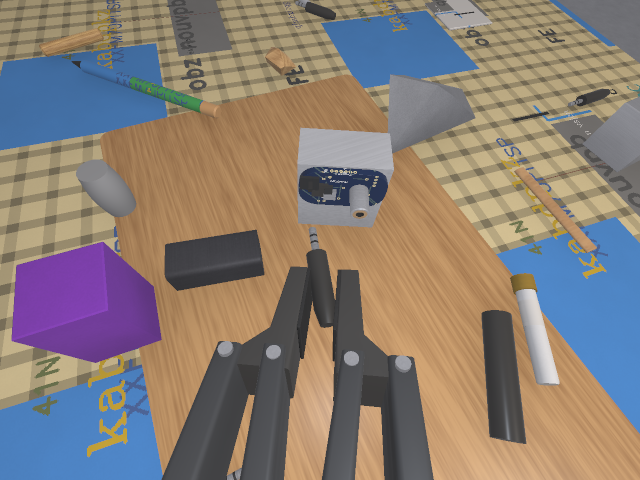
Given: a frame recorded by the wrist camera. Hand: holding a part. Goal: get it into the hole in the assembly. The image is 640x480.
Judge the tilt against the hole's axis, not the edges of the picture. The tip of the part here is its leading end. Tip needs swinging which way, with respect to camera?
Toward the camera.

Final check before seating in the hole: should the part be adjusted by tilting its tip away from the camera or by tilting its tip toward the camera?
It should be adjusted by tilting its tip 2° toward the camera.

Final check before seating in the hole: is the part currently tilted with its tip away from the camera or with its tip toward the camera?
It is tilted with its tip 2° away from the camera.

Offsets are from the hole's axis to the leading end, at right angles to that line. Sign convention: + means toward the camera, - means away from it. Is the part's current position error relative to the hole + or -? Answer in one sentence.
The error is +.

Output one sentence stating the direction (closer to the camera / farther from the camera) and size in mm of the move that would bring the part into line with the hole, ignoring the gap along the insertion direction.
Move it 6.7 mm farther from the camera.

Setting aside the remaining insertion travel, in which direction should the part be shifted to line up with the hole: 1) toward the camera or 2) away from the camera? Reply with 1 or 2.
2

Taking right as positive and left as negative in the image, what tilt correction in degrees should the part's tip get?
10°

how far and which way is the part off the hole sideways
22.9 mm left

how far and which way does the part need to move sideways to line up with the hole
22.9 mm right

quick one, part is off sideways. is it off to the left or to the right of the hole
to the left
